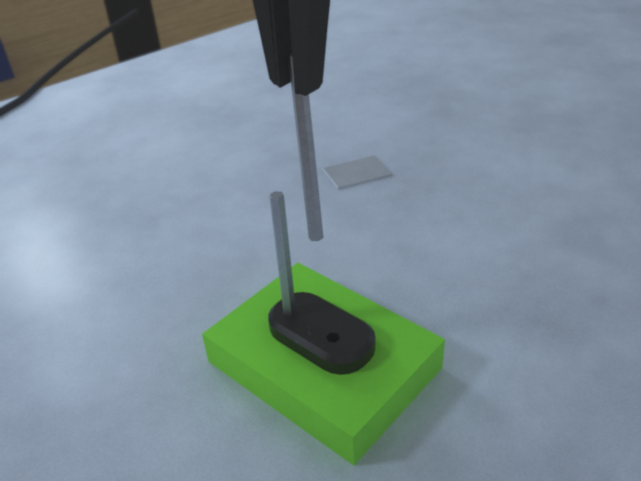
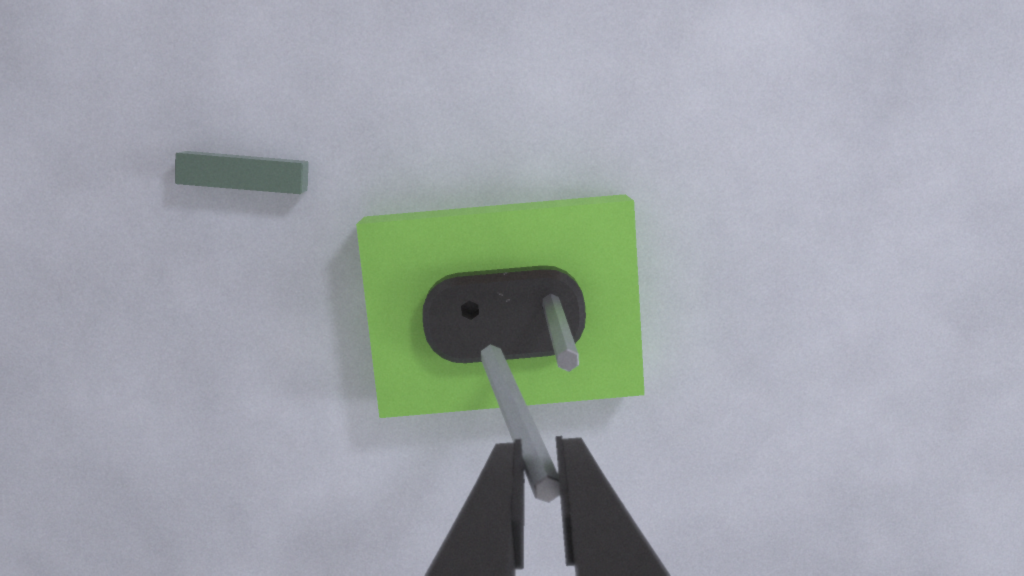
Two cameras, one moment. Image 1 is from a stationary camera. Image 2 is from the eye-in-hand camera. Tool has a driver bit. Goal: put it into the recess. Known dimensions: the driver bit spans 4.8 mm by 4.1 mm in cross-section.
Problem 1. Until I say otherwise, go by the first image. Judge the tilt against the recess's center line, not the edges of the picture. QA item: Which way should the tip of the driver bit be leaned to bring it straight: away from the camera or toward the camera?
The tip should be leaned 10° away from the camera.
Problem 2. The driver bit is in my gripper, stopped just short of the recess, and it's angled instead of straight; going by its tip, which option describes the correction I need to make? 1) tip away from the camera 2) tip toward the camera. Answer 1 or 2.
1
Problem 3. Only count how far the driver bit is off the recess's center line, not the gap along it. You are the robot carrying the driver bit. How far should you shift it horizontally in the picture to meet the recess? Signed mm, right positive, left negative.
+3.5 mm
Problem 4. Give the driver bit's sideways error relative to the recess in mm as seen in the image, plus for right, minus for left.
-3.5 mm
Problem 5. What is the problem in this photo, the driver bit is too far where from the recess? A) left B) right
A
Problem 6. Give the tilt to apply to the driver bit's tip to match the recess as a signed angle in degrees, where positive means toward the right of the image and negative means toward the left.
-2°
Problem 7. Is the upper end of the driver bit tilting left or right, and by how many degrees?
Left, 2 degrees
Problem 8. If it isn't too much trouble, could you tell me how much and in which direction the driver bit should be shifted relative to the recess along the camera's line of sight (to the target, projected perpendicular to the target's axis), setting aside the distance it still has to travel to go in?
3.9 mm toward the camera
